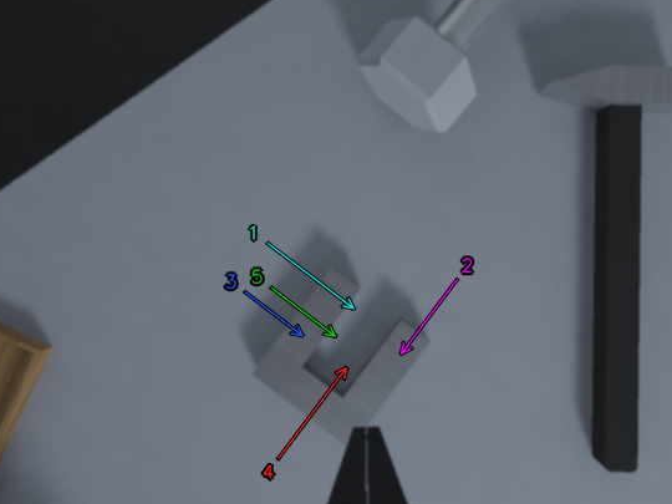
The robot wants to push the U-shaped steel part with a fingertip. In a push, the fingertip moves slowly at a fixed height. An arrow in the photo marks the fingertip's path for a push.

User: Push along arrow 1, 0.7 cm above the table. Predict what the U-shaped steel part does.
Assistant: It slides, and turns clockwise by about 20° (seen from above).
